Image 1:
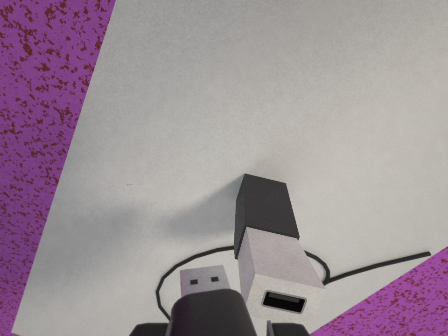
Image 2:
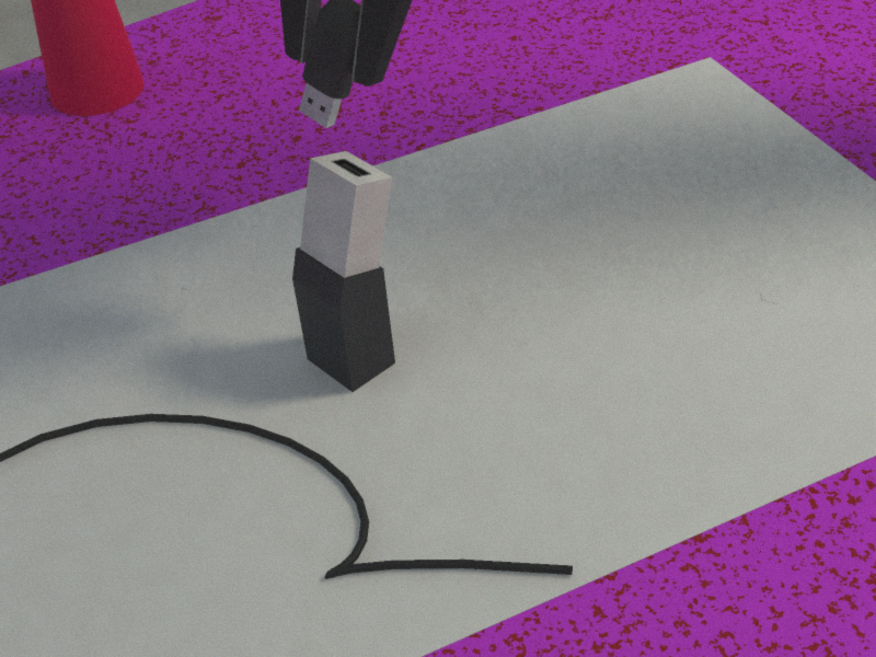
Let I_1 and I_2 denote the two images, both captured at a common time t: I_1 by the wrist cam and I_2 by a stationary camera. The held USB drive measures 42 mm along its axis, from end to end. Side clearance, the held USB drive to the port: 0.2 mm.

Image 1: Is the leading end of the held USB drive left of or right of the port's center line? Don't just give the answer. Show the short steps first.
Leading end at (201, 273), port at (283, 302)
Gap along the axis ≈ 5.3 mm
Pushed straight in, it lands at (203, 262)
Its miss has a component of 75.1 px left
Scale that way ≈ 3.29 px/mm
Offset = 75.1 / 3.29 = 22.8 mm
So: left
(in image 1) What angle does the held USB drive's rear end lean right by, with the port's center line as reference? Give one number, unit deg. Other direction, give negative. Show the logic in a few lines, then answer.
Leading end at (201, 273)
10 mm back along its center line: (206, 300)
If it were straight, that would be at (198, 299)
The difference has a component of 8.1 px right
At about 4.15 px/mm, that's 8.1 / 4.15 = 2.0 mm
Its rear end leans asin(2.0 / 10) = 12° that way, so its leading end points left
So: 12
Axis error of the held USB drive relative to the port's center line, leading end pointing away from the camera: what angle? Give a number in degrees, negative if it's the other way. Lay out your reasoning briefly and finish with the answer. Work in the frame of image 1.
Leading end at (201, 273)
10 mm back along its center line: (206, 300)
If it were straight, that would be at (198, 299)
The difference has a component of 2.4 px farther from the camera
At about 3.62 px/mm, that's 2.4 / 3.62 = 0.7 mm
Its rear end leans asin(0.7 / 10) = 4° that way, so its leading end points closer to the camera
So: -4
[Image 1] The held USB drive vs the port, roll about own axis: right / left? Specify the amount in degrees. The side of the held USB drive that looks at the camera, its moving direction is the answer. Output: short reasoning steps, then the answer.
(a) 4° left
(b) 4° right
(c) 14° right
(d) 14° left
Across its leading end, its midline runs from (180, 276) to (223, 271)
Matched to the port, that would run from (180, 272) to (222, 275)
So it's rolled about 14° left
So: d
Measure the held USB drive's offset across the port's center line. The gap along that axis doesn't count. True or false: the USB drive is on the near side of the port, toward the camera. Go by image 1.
True
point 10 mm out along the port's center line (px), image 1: (292, 329)
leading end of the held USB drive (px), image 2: (316, 118)
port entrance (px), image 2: (351, 167)
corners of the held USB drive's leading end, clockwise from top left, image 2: (298, 110), (306, 107), (334, 125), (326, 128)
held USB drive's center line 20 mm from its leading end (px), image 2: (331, 64)
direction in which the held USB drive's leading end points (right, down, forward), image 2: [-0.29, 0.75, 0.59]
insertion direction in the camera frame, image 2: [-0.15, 0.86, 0.49]
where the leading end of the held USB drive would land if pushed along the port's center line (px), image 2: (314, 133)
